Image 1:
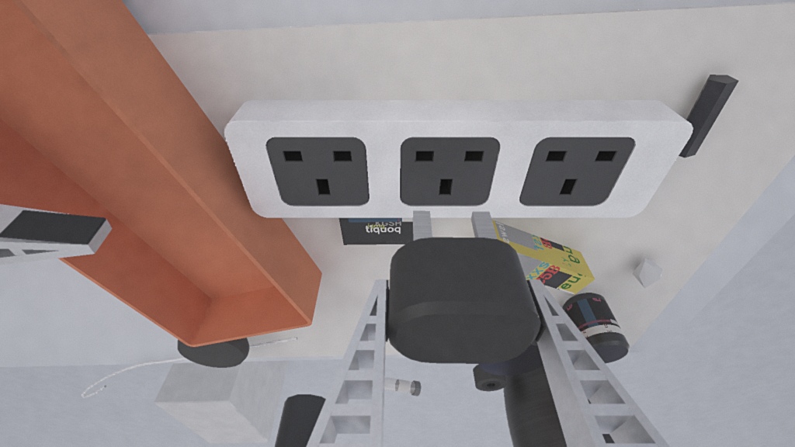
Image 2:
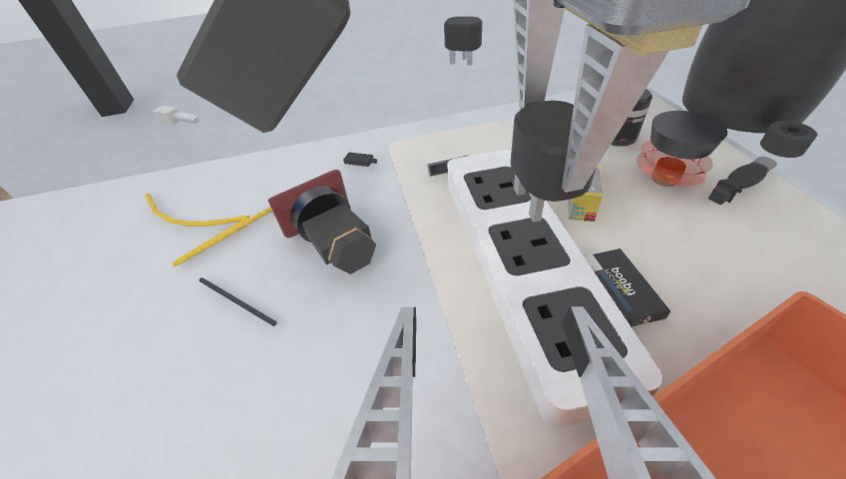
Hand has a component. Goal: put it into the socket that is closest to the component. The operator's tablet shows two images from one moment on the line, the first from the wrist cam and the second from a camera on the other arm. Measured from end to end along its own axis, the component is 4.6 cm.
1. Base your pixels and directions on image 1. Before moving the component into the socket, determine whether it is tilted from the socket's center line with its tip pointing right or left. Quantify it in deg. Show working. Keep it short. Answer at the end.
Tip at (448, 232)
30 mm back along its center line: (456, 295)
If it were straight, that would be at (457, 296)
The difference has a component of 0.9 px left
At about 3.06 px/mm, that's 0.9 / 3.06 = 0.3 mm
Its rear end leans asin(0.3 / 30) = 1° that way, so its tip points right
Answer: 1° right
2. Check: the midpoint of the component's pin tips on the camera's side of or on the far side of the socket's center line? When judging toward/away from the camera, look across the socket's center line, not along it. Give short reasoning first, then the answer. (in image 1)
Image 1: tip at (448, 232), socket at (447, 174)
Image 2: tip at (543, 201), socket at (527, 244)
Let g be the gap along the axis, d the offset away from image 1's camera, and s the offset to the right in image 1
s ≈ -3.8 mm
In image 1 it looks 22.4 mm out along the axis: 0.58 g + 0.82 d + 0.02 s = 22.4
In image 2 it looks 4.5 mm across the axis (right is positive): 0.75 d - 0.66 s = 4.5
Solving: g = 35.0 mm, d = 2.7 mm
Answer: far side
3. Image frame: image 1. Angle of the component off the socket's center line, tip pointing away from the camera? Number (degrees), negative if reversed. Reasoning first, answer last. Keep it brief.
If it were straight, the component would be seen about 45° from end-on
It's seen about 44° from end-on
Its rear end leans 45 - 44 = 1° towards the camera, so its tip points away from the camera
Answer: +1
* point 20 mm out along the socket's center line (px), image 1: (452, 201)
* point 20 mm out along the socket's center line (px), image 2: (531, 219)
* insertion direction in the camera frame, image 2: [0.07, 0.70, 0.71]
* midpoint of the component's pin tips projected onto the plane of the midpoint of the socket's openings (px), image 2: (534, 246)
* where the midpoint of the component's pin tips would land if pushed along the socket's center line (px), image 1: (439, 180)
